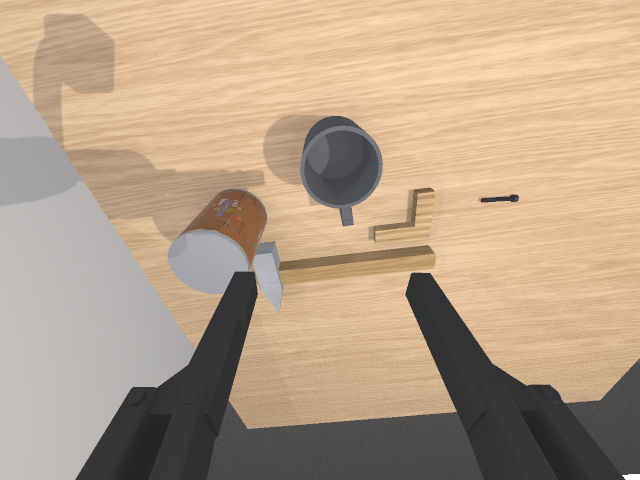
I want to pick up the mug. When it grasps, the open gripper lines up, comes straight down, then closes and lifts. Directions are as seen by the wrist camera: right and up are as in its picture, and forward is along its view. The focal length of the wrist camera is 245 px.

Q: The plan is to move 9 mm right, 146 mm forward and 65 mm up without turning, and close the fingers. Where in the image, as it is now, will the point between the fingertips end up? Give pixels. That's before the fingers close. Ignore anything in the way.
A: (334, 200)

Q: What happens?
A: It's held firmly, and lifts cleanly.

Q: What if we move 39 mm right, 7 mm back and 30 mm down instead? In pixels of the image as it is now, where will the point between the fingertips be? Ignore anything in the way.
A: (415, 349)

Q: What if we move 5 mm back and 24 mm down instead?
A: (333, 337)

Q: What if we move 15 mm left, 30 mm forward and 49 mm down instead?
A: (306, 353)

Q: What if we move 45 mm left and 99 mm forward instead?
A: (276, 264)
